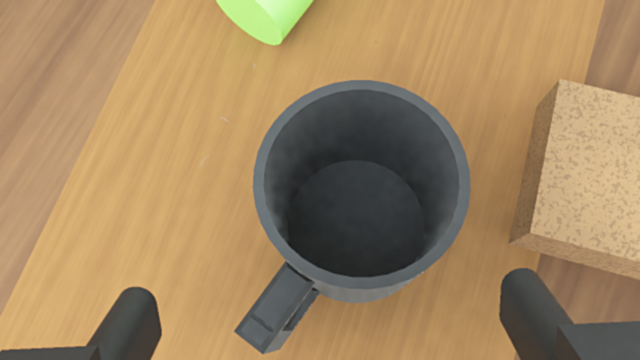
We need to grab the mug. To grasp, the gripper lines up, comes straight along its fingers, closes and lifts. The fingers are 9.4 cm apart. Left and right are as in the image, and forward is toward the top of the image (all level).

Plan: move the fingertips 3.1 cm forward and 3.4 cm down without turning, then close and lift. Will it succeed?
Yes.

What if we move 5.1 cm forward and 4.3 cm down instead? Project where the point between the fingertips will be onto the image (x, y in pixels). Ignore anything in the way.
(330, 174)
